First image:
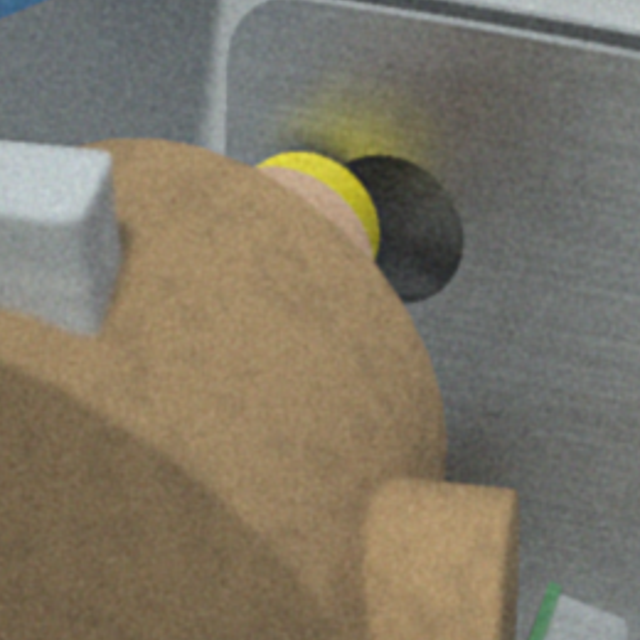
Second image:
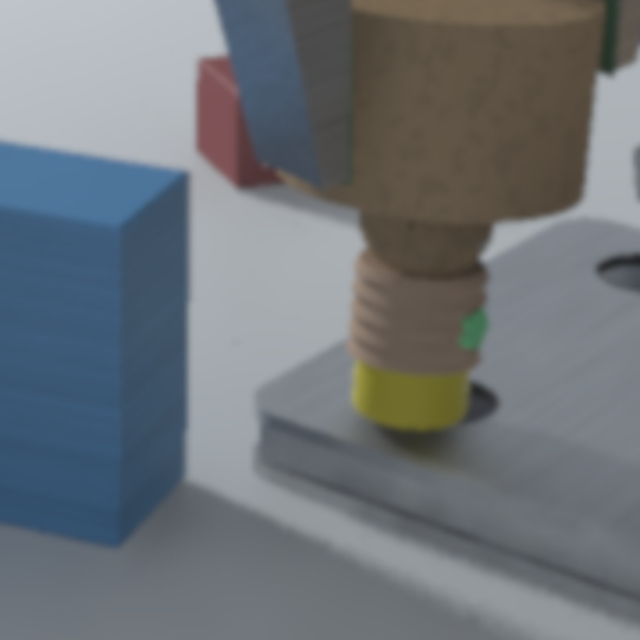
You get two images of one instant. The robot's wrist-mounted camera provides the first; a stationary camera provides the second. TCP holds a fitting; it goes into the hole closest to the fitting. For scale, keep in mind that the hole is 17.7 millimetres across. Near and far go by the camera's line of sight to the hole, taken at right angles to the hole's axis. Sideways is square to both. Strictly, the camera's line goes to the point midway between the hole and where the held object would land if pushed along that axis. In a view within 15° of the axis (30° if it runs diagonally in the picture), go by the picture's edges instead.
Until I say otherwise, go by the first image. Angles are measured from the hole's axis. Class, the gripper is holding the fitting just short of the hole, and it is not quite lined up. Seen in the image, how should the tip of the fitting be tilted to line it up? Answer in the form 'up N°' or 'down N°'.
down 4°
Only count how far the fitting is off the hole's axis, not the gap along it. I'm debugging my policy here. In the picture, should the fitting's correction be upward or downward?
Downward
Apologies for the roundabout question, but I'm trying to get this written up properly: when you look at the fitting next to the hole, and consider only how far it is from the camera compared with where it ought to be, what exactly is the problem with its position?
It's too far from the camera
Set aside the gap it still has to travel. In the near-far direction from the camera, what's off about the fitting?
It's too far from the camera.
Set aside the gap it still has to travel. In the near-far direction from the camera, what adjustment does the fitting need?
Move it nearer the camera.
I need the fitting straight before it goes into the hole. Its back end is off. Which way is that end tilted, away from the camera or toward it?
Toward the camera.
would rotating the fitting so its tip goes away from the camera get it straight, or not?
no
